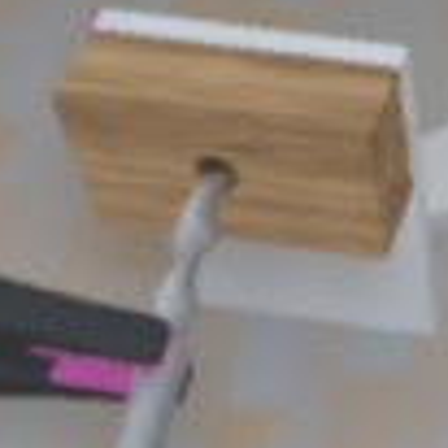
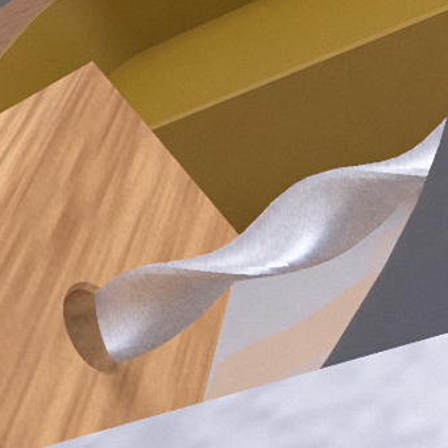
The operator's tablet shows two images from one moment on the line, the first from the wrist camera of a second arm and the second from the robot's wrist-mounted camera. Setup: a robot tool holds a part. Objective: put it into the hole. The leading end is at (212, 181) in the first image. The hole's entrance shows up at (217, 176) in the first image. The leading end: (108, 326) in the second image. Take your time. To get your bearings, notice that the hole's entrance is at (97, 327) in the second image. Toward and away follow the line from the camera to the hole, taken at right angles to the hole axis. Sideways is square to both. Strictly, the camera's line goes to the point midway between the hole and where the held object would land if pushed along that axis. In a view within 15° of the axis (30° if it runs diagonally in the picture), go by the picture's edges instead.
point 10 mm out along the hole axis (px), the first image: (203, 204)
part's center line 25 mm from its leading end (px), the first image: (191, 258)
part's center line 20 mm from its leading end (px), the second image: (258, 249)
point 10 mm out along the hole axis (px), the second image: (166, 292)
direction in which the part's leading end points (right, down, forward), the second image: [-0.88, 0.46, 0.09]
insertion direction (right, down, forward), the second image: [-0.86, 0.45, 0.23]
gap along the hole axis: 0.002 m
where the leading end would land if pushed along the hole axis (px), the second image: (96, 332)
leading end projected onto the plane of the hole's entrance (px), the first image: (214, 176)

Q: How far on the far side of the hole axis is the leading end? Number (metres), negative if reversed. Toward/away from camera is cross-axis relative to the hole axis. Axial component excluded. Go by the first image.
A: 0.000

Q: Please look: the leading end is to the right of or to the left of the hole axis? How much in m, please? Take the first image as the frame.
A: 0.001 m left

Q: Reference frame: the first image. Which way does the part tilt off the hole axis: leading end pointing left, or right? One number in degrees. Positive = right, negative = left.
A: -8
